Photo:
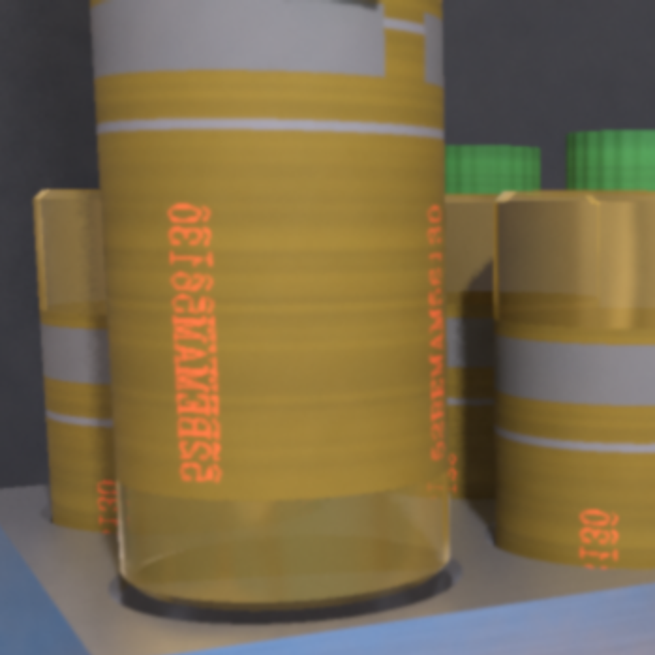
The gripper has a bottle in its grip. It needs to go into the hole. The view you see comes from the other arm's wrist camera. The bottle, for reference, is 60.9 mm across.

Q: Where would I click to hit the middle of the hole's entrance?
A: (290, 575)

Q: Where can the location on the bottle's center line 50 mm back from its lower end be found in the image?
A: (281, 306)

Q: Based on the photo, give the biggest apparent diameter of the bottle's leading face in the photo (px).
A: 306 px

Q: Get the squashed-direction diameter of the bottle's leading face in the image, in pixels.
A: 73 px

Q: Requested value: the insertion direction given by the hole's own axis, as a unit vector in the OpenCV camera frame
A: [-0.01, 0.99, 0.17]

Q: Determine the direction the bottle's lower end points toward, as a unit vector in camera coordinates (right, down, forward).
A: [-0.01, 0.99, 0.17]

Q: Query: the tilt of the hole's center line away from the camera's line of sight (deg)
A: 75.6°

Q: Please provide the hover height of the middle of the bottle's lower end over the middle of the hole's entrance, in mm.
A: 1 mm

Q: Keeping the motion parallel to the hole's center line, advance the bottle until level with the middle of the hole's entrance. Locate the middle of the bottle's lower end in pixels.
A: (290, 575)
